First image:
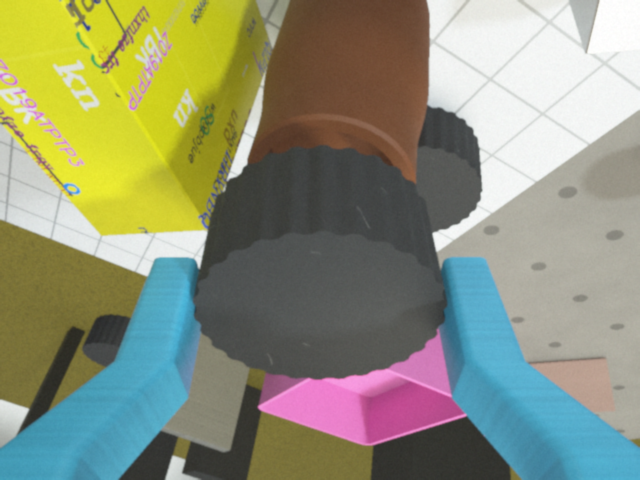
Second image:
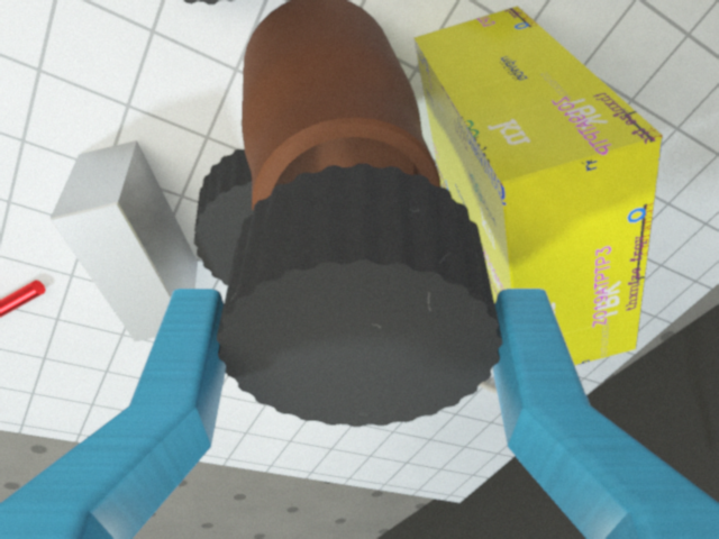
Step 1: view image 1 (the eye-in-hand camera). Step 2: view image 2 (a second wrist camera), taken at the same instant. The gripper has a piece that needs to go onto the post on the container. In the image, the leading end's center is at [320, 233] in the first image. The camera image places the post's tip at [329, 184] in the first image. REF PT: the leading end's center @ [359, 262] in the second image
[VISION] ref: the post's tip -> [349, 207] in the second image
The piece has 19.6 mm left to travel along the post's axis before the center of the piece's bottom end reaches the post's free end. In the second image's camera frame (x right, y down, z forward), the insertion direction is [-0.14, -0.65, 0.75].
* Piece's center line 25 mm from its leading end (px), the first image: [320, 312]
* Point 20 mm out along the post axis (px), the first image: [319, 239]
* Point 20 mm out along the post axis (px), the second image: [360, 257]
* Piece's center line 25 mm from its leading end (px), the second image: [359, 351]
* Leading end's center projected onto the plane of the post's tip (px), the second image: [348, 214]
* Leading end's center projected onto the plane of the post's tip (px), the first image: [329, 180]

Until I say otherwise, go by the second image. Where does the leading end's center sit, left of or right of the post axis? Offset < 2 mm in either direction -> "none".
none

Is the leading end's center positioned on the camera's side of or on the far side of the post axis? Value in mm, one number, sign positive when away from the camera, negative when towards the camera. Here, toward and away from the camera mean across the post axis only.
1.9

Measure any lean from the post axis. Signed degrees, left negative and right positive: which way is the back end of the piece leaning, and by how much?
-9°

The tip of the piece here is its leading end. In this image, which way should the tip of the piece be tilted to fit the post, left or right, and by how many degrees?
Left, 9 degrees

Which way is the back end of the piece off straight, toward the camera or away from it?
Away from the camera, by 4°.

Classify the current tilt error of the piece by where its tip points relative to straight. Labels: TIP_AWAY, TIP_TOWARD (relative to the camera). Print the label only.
TIP_TOWARD

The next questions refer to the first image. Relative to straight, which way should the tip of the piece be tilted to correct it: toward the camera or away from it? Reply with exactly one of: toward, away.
toward

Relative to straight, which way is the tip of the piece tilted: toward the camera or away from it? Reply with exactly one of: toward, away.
away
